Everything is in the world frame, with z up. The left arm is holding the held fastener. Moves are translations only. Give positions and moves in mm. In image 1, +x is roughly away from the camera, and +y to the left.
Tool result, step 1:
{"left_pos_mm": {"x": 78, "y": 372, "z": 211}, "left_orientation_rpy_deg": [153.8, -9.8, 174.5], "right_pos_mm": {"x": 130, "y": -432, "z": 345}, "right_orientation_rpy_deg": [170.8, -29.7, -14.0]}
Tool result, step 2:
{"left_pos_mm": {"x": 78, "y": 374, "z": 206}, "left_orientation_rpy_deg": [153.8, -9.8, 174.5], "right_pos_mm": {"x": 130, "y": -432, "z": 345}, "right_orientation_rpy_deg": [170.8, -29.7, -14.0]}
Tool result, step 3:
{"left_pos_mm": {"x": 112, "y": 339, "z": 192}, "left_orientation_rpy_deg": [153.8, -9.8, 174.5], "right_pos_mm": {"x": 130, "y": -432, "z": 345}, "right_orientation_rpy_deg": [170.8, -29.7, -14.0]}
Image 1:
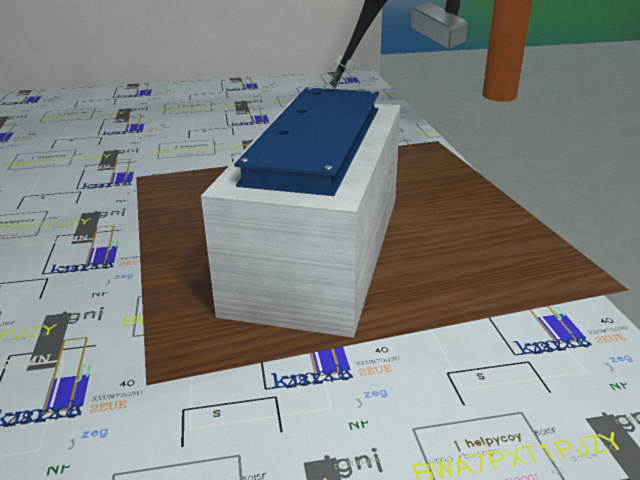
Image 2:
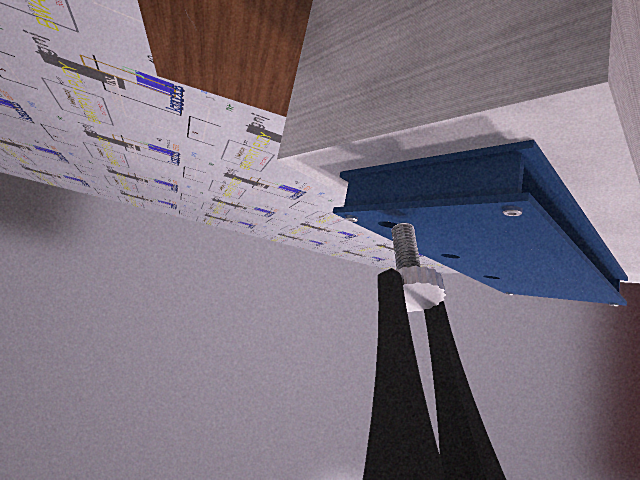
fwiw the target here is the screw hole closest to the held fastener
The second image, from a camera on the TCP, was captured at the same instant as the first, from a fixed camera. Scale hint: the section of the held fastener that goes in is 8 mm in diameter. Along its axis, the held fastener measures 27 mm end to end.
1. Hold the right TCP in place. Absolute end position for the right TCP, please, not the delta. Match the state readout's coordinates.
{"x": 130, "y": -432, "z": 345}
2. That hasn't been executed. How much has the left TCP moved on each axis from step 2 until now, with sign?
{"x": 34, "y": -35, "z": -14}
